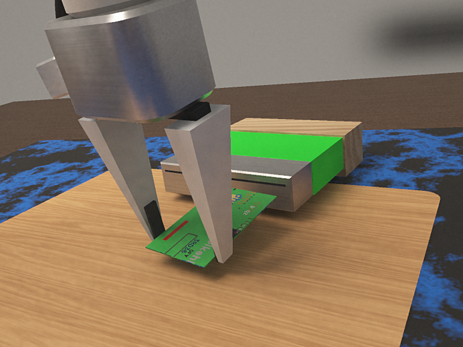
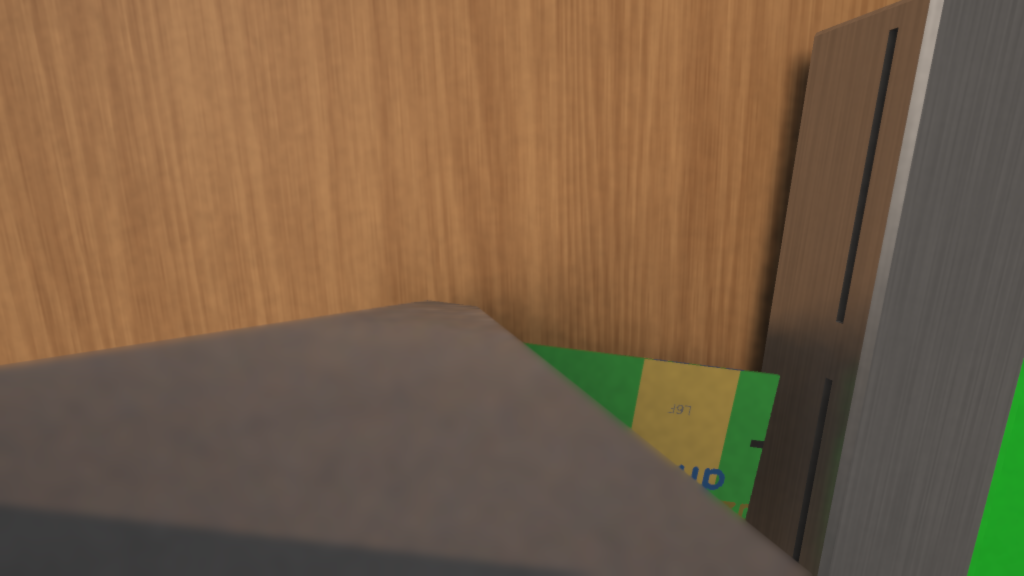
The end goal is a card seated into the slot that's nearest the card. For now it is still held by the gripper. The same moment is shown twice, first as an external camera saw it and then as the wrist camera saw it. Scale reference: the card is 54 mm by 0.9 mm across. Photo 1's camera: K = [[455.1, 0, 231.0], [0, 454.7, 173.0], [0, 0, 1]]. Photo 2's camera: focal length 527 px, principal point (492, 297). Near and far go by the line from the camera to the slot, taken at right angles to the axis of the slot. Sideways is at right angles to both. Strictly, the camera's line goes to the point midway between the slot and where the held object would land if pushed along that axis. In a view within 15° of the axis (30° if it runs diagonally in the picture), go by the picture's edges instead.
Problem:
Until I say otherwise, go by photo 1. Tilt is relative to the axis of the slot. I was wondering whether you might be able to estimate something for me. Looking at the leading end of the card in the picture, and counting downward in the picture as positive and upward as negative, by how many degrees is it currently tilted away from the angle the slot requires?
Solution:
-4.9°

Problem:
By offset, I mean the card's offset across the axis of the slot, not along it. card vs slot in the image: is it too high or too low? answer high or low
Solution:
low

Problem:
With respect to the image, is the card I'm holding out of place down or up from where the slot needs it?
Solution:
down

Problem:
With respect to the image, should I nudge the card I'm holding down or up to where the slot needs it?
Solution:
up

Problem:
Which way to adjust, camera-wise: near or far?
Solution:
Near.

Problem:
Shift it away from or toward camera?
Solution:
Toward

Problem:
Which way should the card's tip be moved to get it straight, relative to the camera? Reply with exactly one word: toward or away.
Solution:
away

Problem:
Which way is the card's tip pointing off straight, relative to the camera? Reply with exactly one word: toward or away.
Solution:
toward
